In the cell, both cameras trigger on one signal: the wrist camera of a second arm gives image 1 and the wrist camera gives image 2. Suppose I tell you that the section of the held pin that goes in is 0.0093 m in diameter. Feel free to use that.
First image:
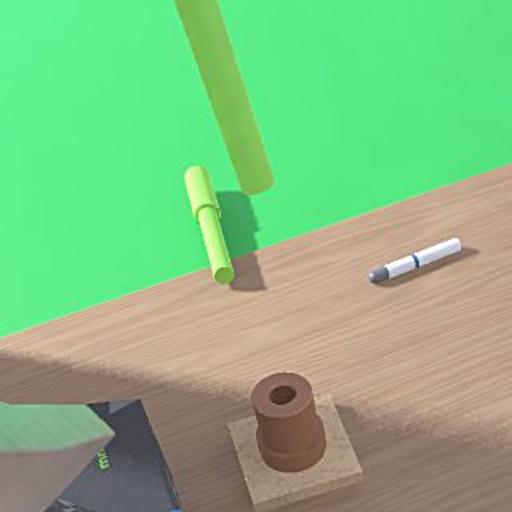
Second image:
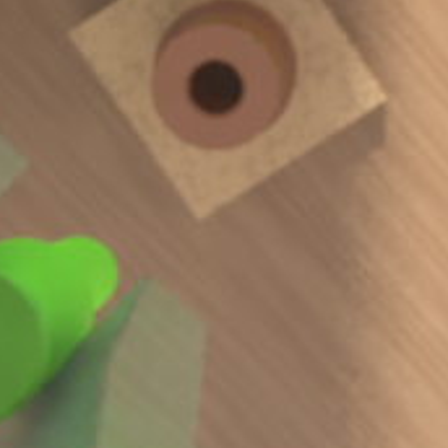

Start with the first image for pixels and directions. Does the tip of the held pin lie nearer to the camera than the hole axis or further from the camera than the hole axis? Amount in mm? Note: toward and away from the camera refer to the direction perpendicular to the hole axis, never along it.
Nearer, 13.4 mm

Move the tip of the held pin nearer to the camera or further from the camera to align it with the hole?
Further

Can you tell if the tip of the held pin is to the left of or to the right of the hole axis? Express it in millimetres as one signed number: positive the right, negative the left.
5.7

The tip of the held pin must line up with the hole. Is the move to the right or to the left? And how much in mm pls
Left, 5.7 mm

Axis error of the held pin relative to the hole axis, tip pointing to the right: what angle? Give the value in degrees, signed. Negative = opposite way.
8

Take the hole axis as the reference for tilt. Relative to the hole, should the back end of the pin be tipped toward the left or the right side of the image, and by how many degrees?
Toward the right side, 8 degrees

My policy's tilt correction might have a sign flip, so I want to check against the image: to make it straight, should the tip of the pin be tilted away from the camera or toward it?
The tip should be tilted away from the camera.
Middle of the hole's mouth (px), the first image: (281, 393)
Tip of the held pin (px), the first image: (258, 185)
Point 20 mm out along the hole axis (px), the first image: (272, 352)
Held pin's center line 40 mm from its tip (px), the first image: (200, 15)
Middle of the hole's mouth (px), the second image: (215, 87)
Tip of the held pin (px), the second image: (79, 274)
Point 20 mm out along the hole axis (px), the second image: (205, 104)
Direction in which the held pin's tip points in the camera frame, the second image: [-0.07, -0.07, 0.99]
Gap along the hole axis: 89.4 mm
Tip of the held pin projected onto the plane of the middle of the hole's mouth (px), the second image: (161, 149)
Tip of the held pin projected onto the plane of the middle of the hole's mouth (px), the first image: (302, 417)

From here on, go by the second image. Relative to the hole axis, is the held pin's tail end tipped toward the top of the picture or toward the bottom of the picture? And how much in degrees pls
Up, 10 degrees

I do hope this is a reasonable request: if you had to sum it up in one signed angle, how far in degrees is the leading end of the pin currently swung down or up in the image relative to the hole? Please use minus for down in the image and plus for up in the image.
-10°
